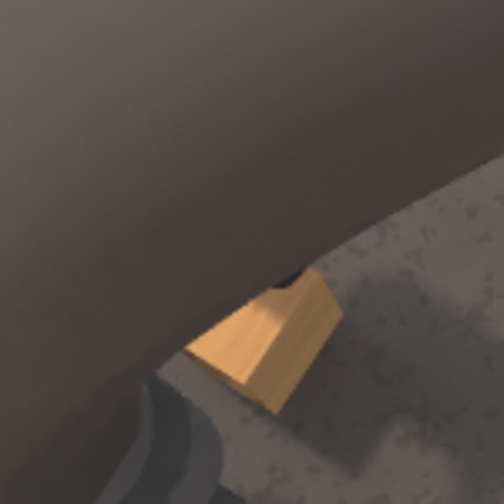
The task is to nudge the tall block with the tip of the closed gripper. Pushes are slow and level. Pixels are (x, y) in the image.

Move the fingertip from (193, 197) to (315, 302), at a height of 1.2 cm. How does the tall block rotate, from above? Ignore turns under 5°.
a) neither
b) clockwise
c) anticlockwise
b
